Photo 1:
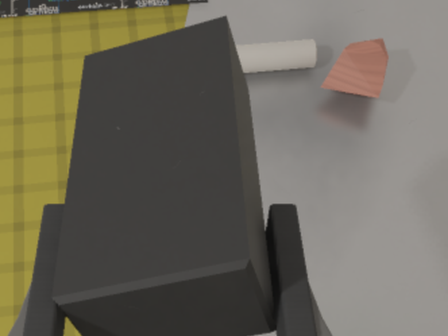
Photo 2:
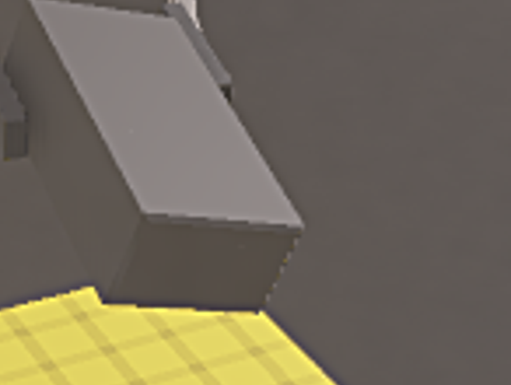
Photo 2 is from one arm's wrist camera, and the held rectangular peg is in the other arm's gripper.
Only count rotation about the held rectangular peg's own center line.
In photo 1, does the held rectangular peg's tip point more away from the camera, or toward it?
away
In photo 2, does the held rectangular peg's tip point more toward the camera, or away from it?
toward
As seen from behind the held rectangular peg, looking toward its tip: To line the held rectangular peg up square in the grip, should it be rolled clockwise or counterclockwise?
clockwise
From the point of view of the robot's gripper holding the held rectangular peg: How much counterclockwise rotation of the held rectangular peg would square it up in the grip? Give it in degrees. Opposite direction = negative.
-18.1
